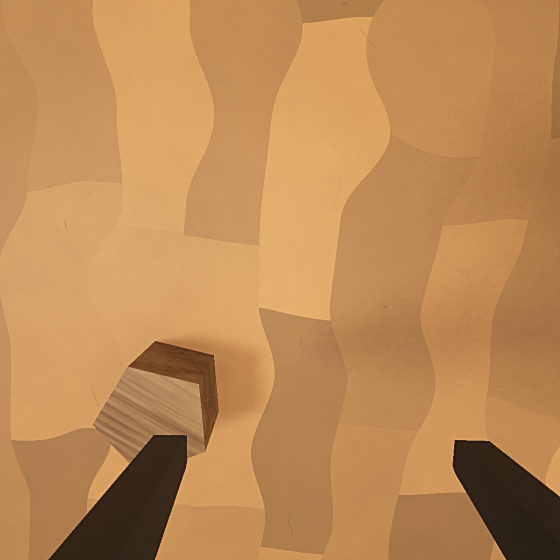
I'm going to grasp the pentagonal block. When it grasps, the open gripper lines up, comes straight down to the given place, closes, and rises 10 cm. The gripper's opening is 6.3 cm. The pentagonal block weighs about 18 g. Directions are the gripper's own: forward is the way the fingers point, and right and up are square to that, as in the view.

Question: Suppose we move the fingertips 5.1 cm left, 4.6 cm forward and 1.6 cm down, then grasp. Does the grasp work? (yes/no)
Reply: yes

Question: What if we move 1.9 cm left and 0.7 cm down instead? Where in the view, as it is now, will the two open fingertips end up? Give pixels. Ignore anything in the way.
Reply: [108, 473] and [371, 477]

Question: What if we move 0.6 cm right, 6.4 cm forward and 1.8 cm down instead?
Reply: [239, 401] and [396, 404]
